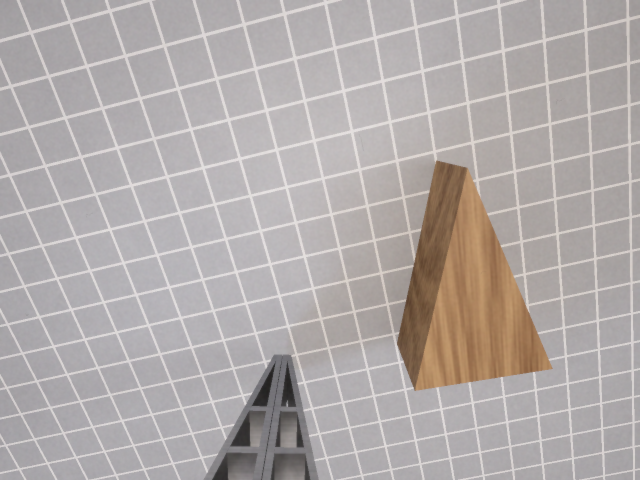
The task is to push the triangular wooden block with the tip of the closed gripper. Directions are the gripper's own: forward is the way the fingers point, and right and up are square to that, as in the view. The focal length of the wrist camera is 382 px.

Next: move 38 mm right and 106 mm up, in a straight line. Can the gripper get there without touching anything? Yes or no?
Yes
